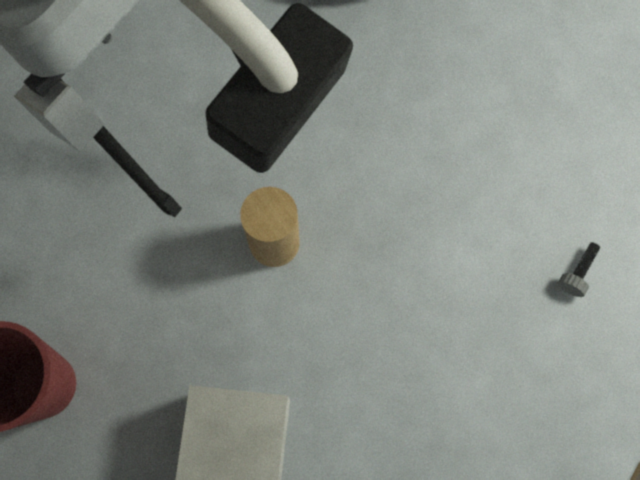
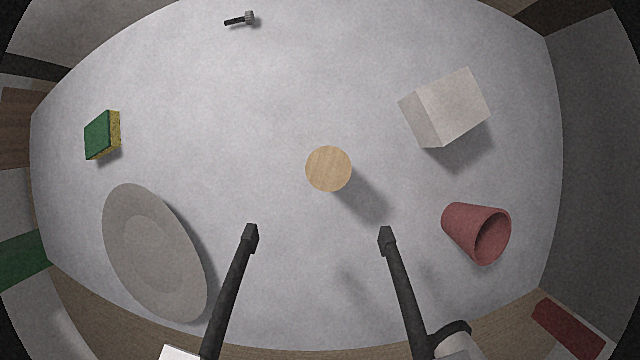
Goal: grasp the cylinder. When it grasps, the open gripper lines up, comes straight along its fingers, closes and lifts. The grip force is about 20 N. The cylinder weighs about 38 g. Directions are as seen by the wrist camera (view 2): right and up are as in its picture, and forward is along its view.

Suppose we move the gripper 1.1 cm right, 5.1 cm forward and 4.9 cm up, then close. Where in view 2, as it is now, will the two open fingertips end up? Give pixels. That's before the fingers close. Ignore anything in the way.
[286, 162] and [375, 164]

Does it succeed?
Yes

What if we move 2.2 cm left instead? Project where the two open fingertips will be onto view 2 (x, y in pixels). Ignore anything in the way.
[228, 229] and [345, 234]
